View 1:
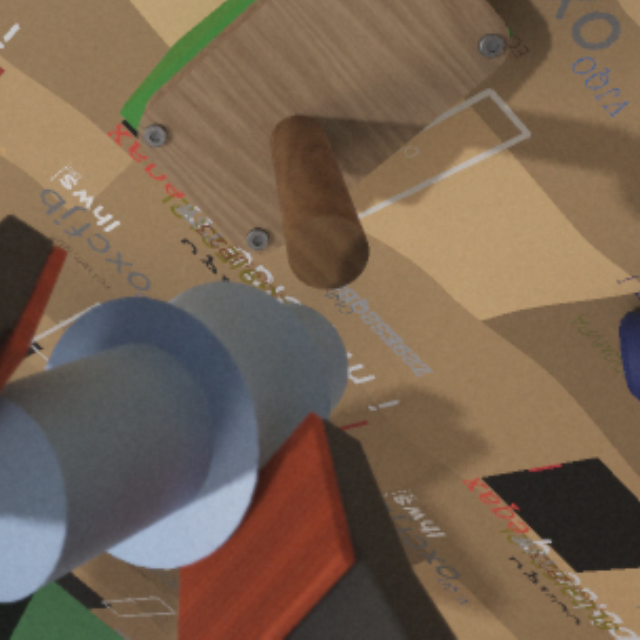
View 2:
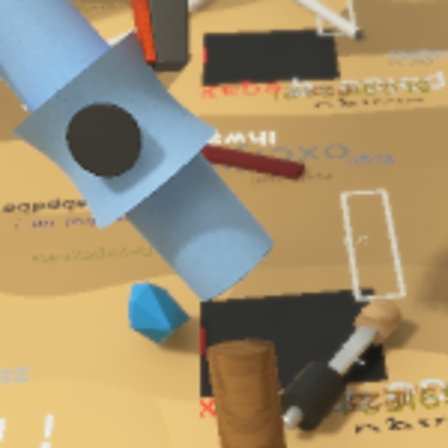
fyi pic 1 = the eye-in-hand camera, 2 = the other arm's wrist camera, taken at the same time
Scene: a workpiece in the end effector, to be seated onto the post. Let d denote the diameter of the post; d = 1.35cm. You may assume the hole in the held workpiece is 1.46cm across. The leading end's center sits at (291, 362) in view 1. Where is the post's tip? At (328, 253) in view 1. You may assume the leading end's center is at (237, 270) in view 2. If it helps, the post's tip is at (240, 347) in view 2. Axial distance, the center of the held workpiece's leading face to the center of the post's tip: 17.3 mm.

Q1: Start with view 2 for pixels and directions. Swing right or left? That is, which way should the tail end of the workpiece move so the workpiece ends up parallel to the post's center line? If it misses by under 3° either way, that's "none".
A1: right

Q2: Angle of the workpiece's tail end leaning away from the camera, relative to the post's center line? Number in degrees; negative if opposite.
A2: -4

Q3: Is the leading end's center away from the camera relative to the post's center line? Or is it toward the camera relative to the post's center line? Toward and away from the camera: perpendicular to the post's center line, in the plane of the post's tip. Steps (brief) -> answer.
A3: View 2: leading end at (237, 270), post at (240, 347)
View 1: leading end at (291, 362), post at (328, 253)
Let g be the gap along the axis, d the offset away from view 2's camera, and s the offset to the right in view 2
s ≈ 1.3 mm
In view 2 it looks 14.2 mm out along the axis: 0.98 g + 0.22 d = 14.2
In view 1 it looks -9.4 mm across the axis (right is positive): 0.85 d + 0.53 s = -9.4
Solving: g = 17.2 mm, d = -11.9 mm
Answer: toward

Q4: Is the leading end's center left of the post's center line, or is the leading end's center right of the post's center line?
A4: right

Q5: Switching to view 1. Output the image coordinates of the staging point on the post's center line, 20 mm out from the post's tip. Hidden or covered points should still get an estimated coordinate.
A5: (344, 314)

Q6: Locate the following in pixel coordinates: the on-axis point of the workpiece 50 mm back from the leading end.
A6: (90, 451)

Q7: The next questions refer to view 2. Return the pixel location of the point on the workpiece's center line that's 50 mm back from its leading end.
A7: (33, 36)

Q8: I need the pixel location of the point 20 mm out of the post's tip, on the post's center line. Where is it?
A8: (227, 248)

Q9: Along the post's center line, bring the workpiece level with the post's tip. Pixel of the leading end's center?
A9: (249, 360)

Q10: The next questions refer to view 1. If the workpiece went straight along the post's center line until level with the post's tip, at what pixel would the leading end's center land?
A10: (284, 304)

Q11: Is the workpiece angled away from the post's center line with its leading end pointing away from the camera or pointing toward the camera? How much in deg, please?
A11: away, 27°

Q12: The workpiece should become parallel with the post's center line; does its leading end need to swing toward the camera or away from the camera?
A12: toward
